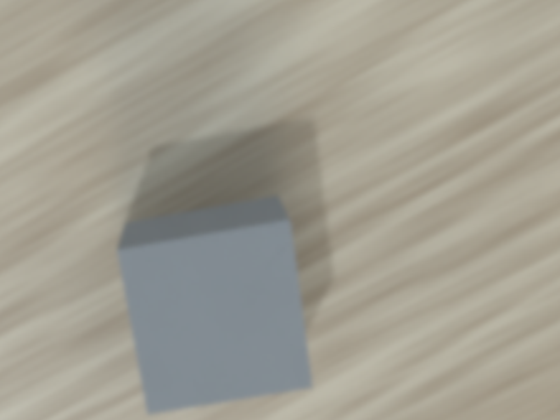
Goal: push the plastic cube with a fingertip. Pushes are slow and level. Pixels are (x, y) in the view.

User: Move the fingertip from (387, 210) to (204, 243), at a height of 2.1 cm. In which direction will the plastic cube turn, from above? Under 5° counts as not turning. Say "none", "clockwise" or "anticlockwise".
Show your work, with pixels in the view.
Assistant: In the view, it goes mostly left.
The center of mass is at (214, 301).
The push's line passes above the center of mass.
Pushing left, above the center of mass, turns it counterclockwise.
Answer: anticlockwise
